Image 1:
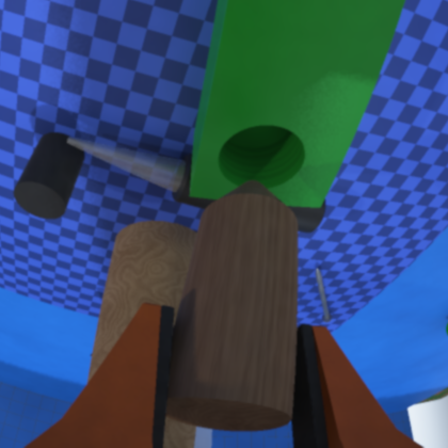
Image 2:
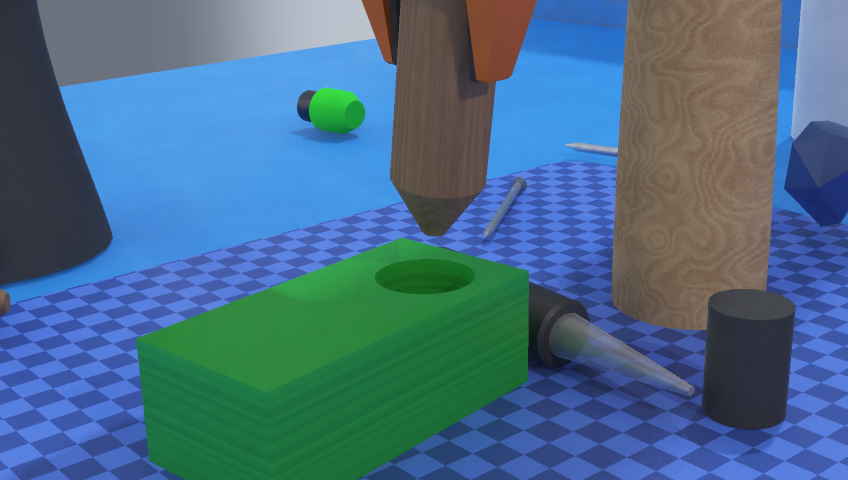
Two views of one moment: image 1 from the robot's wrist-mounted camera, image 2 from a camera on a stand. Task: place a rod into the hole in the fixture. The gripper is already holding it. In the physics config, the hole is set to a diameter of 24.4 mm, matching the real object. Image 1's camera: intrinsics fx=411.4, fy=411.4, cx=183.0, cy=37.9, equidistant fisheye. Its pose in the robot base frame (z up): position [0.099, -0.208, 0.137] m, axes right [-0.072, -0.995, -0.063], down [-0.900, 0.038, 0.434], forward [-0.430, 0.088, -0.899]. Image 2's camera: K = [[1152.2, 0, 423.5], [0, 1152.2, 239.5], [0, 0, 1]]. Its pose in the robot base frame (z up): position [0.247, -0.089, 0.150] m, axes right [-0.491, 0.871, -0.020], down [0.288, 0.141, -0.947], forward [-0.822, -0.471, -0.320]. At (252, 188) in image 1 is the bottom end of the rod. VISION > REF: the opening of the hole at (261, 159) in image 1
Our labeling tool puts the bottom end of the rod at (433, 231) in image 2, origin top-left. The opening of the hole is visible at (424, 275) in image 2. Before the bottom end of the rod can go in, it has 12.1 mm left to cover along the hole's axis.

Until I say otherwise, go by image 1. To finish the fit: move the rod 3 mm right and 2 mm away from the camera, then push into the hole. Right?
Not yet. Tilt the rod's back end 7° right and 4° away from the camera, pivoting on its leading end. Then make that move, and push it straight in.
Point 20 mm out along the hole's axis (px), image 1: (268, 214)
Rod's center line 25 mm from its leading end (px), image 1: (244, 267)
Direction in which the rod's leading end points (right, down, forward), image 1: [0.20, -0.39, 0.90]
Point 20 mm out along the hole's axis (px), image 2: (423, 196)
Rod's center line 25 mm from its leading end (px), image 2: (441, 132)
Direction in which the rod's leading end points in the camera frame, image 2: [-0.07, 0.90, 0.42]
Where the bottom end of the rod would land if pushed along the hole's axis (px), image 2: (434, 280)
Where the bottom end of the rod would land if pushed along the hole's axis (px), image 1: (249, 156)

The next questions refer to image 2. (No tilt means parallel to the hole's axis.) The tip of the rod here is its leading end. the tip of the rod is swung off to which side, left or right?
left

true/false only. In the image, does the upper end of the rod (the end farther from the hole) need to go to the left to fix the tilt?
true
